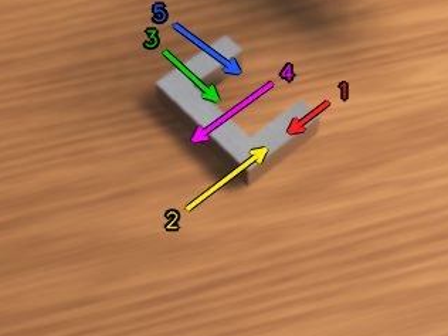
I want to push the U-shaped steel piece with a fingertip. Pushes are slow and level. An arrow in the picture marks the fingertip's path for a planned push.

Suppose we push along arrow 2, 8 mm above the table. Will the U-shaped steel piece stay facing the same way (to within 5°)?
No
